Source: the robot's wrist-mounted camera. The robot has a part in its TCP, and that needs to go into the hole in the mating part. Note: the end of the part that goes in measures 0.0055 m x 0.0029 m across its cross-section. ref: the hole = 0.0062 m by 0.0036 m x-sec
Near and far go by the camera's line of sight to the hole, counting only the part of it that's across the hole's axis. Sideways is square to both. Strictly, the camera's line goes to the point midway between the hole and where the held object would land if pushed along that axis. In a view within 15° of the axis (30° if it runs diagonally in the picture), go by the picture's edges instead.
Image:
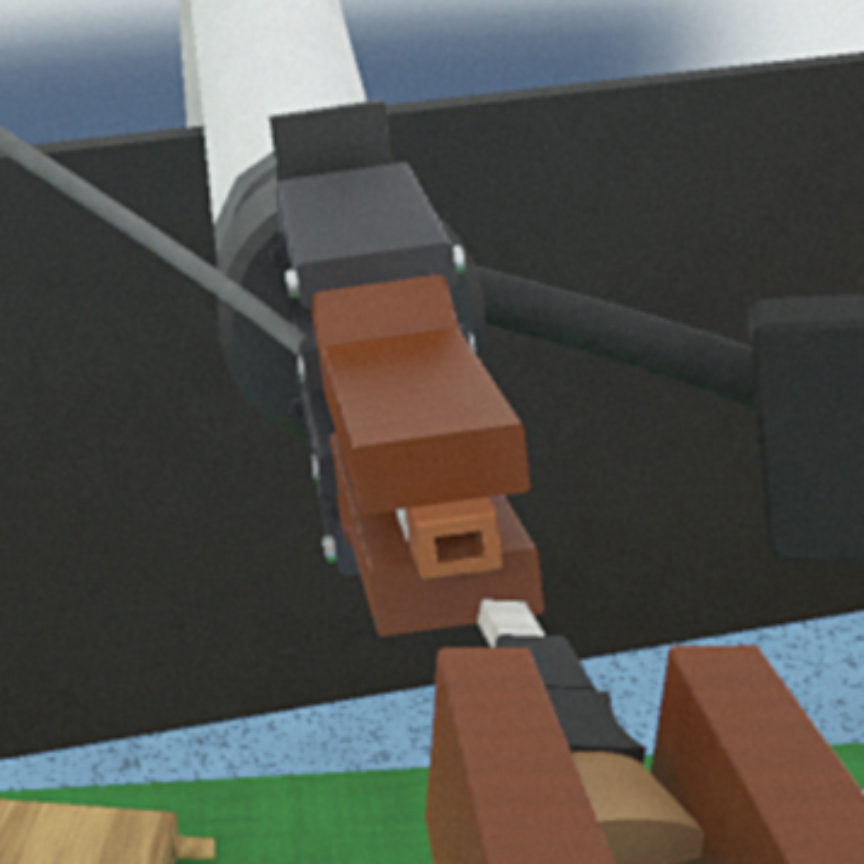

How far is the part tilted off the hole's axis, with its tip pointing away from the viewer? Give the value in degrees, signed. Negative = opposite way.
-9

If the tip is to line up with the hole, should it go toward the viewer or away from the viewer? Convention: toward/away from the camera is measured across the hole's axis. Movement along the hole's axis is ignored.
Toward

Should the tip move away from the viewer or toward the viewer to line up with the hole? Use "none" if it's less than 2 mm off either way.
Toward

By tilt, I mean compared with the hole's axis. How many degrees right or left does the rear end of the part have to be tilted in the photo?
3° left.

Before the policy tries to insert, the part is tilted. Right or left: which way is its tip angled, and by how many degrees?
Left, 3 degrees

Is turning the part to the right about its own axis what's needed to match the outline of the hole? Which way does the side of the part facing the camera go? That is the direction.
No

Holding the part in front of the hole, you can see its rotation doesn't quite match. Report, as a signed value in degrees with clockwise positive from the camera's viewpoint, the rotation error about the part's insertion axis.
+15 degrees

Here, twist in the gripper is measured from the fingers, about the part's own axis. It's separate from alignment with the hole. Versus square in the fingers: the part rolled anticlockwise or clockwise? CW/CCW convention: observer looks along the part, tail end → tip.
Clockwise
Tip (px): (500, 611)
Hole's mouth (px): (459, 547)
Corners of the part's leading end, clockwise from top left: (481, 600), (523, 602), (519, 622), (477, 620)
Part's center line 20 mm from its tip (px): (559, 713)
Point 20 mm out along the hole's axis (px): (493, 618)
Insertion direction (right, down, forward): [0.00, -0.17, 0.99]
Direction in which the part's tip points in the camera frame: [-0.11, -0.28, 0.95]
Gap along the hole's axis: 9 mm
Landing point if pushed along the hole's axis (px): (486, 581)
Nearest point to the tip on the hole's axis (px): (473, 576)
